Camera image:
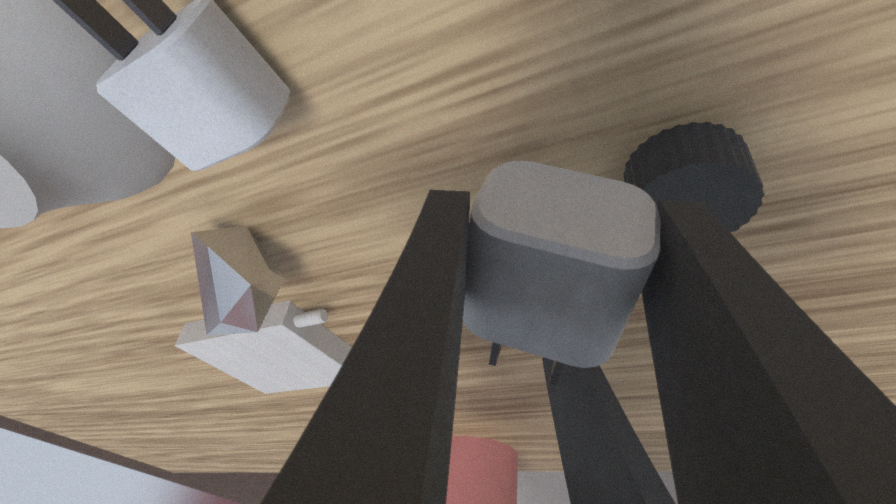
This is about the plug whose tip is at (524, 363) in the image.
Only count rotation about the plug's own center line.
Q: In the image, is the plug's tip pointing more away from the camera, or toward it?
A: away

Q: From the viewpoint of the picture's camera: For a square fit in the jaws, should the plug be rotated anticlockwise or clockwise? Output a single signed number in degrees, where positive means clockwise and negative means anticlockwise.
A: -13

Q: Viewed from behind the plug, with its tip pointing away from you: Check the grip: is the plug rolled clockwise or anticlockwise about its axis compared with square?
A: clockwise

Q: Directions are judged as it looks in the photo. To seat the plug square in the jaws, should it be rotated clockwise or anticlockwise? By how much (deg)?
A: anticlockwise, 13°

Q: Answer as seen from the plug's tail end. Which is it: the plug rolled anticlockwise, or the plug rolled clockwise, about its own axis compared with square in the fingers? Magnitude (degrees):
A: clockwise, 13°
